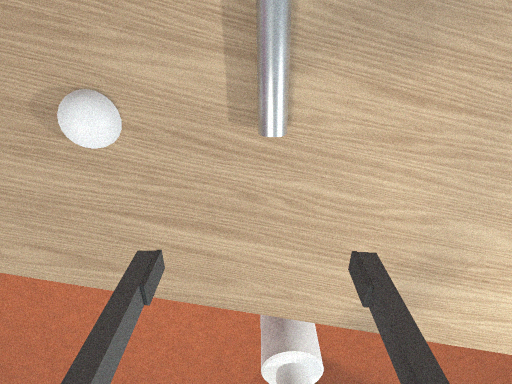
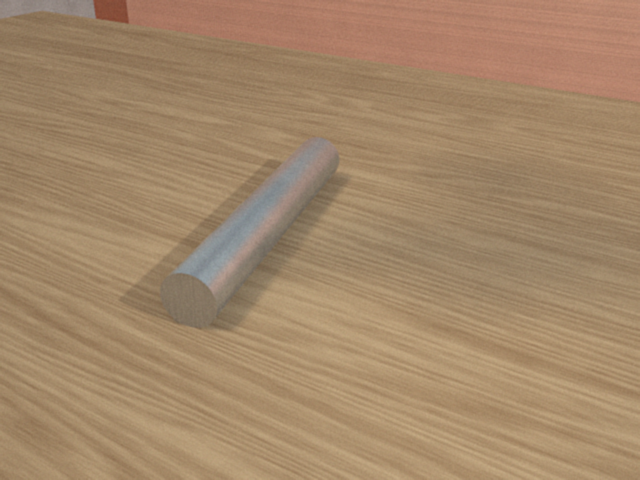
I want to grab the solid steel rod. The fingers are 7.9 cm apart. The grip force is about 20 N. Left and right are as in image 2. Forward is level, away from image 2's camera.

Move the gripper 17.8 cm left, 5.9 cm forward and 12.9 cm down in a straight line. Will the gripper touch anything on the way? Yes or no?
No
